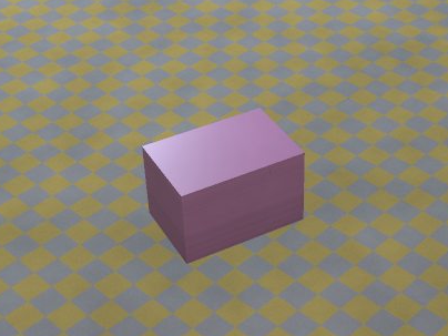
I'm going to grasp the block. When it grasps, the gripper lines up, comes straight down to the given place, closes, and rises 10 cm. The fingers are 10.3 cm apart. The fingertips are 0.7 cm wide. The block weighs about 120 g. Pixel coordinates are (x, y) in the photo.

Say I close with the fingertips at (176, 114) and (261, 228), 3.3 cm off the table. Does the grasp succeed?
Yes
